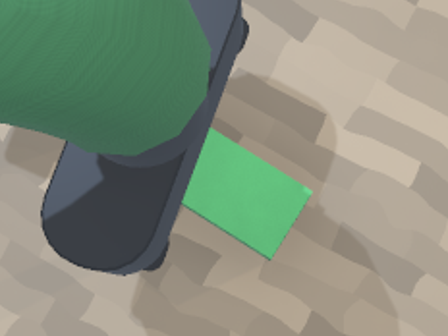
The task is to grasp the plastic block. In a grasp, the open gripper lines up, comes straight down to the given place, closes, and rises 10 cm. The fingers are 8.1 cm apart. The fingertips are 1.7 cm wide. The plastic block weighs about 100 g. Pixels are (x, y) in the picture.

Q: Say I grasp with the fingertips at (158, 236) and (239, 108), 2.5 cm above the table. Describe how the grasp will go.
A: It's held firmly, and lifts cleanly.
